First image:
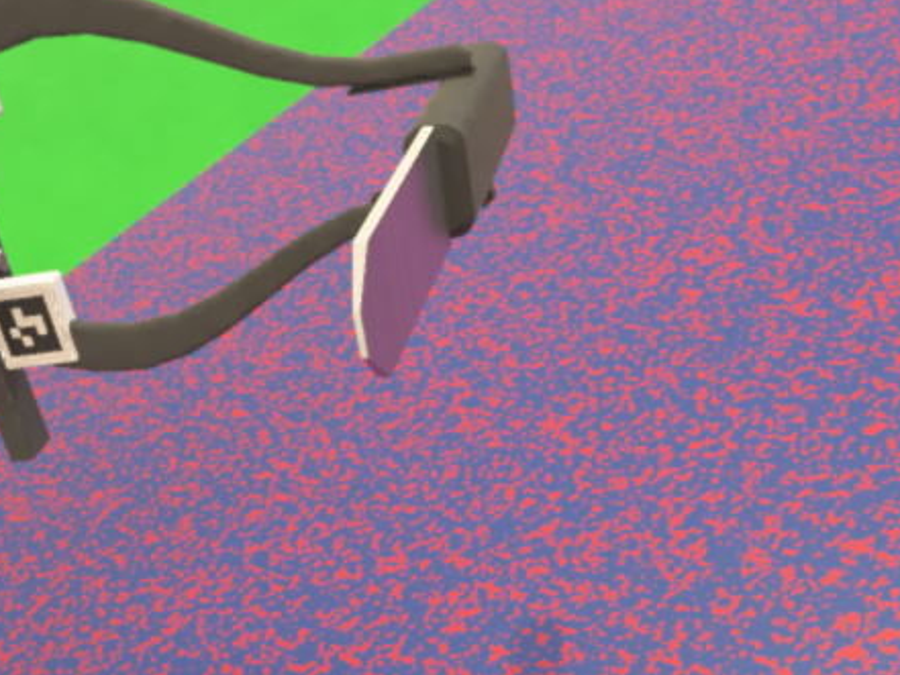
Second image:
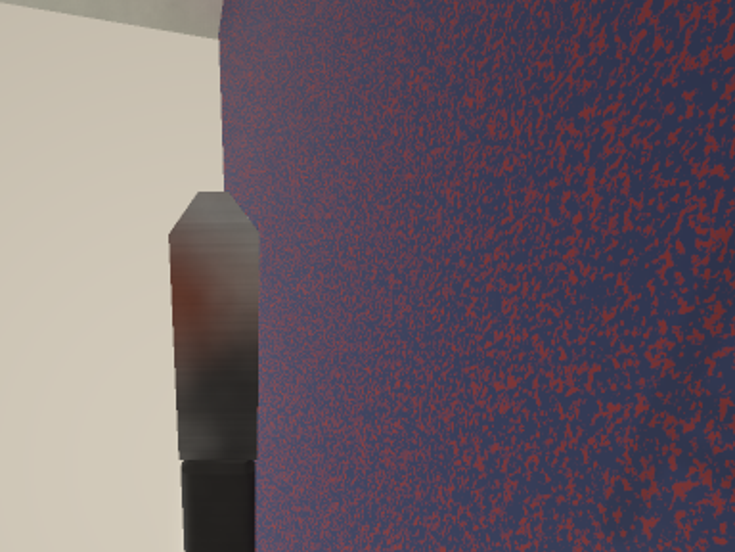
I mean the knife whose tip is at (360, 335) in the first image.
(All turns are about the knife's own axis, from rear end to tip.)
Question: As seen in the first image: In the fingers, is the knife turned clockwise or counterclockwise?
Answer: clockwise
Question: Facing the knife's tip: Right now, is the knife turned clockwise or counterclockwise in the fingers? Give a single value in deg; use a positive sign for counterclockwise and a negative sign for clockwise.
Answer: -3
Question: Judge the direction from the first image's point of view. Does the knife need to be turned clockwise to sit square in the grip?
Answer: no
